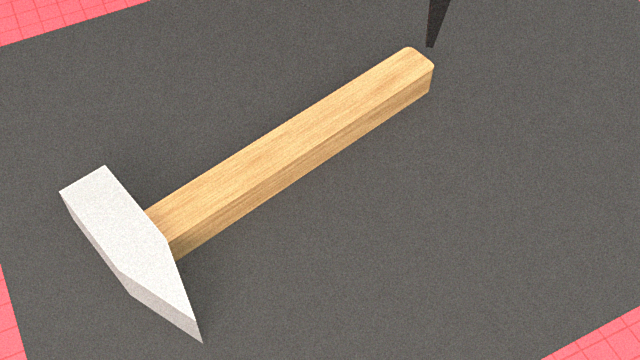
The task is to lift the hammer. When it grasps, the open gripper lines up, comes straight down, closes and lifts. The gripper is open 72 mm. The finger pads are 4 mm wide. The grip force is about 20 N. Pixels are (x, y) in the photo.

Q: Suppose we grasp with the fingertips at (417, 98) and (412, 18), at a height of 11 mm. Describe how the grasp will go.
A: A finger catches its edge, and pushes it aside.
